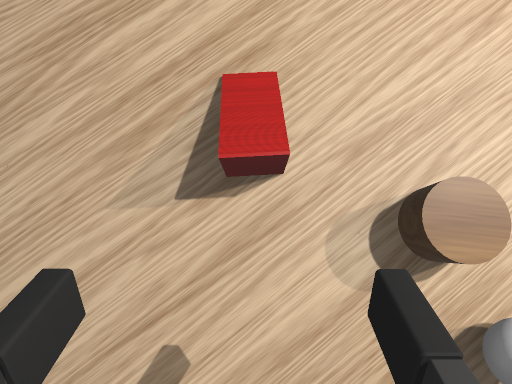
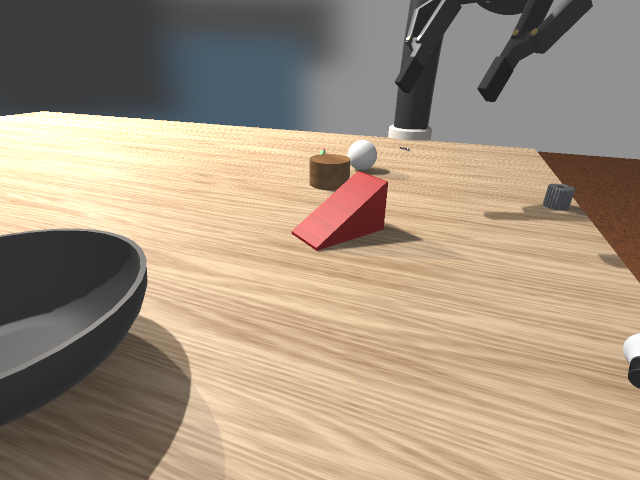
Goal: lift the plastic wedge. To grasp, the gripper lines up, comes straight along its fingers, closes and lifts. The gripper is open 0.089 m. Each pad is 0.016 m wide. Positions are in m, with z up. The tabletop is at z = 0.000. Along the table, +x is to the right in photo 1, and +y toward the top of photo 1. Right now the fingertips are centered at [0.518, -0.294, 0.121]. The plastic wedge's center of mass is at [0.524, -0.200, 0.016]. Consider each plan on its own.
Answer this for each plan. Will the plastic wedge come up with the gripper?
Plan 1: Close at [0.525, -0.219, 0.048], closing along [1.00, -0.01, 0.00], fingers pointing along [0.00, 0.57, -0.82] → Yes
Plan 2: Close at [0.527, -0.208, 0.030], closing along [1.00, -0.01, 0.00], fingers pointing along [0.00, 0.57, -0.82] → Yes
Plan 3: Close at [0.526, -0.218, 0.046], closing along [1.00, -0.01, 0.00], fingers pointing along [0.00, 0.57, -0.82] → Yes
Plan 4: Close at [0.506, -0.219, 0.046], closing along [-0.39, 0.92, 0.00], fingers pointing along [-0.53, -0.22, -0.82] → No
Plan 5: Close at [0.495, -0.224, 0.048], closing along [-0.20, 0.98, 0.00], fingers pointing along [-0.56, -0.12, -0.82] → No
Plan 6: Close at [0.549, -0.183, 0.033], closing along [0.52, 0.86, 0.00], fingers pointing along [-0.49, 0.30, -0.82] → No
